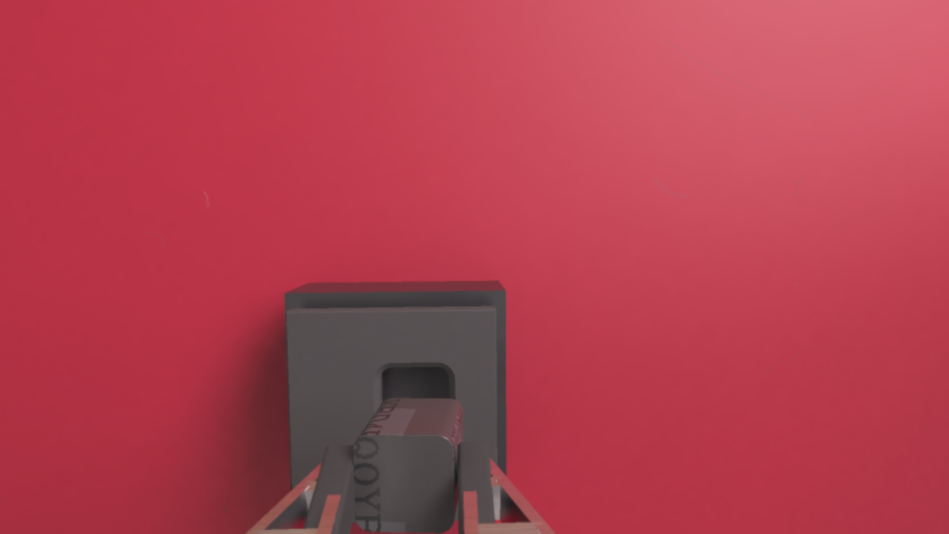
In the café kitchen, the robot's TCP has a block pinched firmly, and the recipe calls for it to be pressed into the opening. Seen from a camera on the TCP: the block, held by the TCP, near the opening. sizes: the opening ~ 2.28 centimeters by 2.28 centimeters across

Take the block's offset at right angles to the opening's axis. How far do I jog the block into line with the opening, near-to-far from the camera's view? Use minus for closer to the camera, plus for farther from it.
+4.3 mm

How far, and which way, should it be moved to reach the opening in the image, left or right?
3.9 mm left

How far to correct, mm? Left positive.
3.9 mm

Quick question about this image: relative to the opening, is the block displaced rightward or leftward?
It's displaced rightward.

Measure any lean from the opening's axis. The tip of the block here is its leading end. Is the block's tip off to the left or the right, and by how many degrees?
The right, 5.1°

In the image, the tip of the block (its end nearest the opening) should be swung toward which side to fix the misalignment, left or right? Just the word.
left
